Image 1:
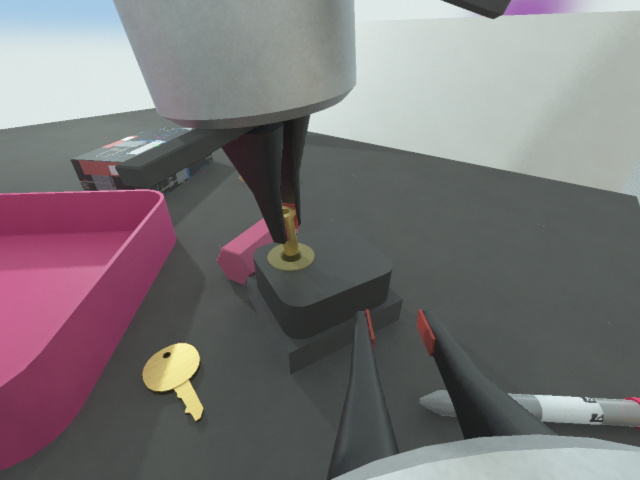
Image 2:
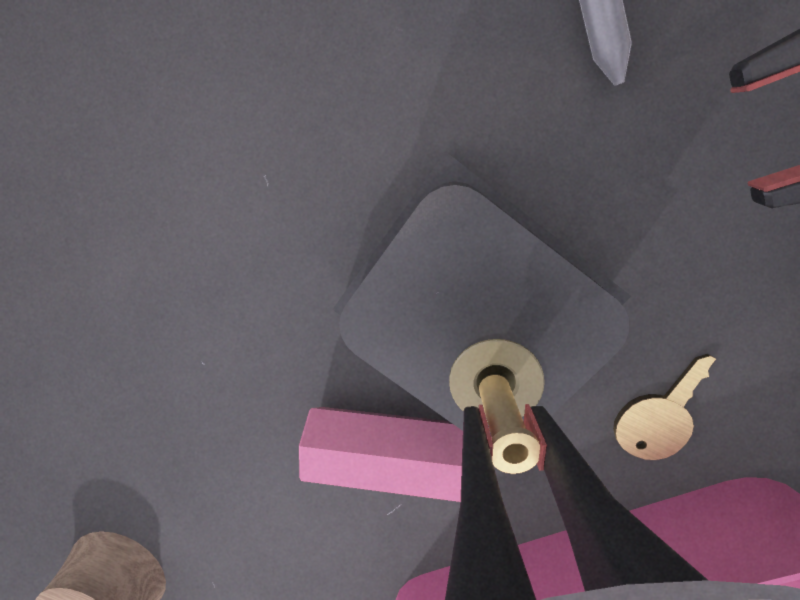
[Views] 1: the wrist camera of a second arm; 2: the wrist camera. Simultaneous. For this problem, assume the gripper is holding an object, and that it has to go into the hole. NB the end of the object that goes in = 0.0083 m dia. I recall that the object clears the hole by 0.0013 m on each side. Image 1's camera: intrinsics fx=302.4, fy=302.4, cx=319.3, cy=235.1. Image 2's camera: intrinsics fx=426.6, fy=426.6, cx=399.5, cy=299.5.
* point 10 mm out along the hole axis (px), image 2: (499, 402)
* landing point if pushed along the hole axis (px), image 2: (493, 383)
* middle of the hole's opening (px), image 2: (496, 383)
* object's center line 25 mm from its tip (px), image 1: (283, 212)
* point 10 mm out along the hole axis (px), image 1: (290, 240)
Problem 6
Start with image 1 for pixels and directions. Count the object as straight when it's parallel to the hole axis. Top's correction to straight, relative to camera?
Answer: 3° away from the camera.
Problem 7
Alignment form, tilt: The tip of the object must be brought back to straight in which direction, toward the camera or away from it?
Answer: The tip must be brought back 3° toward the camera.
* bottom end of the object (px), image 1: (291, 250)
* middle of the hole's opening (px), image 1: (291, 255)
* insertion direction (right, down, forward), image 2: [0.12, -0.30, 0.95]
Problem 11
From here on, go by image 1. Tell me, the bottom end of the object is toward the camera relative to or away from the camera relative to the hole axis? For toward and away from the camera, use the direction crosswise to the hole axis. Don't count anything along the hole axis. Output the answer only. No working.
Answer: away
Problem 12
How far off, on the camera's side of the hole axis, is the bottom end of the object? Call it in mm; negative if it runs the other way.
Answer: -1
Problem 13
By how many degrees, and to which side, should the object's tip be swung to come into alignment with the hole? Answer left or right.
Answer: 7 degrees, left
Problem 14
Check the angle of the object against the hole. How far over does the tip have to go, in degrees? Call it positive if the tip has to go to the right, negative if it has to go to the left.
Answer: -7°
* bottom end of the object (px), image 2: (494, 387)
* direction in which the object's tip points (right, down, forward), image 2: [0.02, -0.38, 0.93]
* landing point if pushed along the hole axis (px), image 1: (291, 254)
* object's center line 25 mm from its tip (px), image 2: (515, 452)
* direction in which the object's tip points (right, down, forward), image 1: [0.10, 0.81, 0.58]
